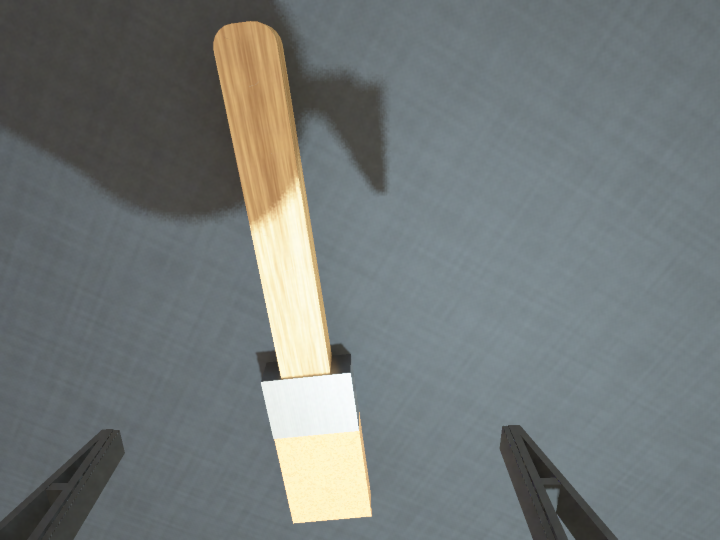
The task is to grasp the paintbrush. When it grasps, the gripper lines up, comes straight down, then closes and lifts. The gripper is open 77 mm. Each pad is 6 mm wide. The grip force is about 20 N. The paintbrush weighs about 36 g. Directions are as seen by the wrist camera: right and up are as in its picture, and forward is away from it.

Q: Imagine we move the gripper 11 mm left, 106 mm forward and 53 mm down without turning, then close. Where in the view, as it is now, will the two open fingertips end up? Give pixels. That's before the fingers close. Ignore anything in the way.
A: (215, 484) and (402, 482)

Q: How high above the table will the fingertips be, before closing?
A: 7 mm

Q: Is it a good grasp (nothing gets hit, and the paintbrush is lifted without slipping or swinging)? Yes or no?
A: Yes

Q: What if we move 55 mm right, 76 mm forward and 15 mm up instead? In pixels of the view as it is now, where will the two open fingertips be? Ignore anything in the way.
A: (378, 327) and (595, 325)

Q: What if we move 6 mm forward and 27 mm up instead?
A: (135, 306) and (492, 302)

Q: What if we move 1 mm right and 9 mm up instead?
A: (129, 395) and (506, 391)

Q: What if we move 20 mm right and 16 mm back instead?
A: (197, 471) and (641, 466)

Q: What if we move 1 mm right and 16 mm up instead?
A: (127, 362) and (505, 358)
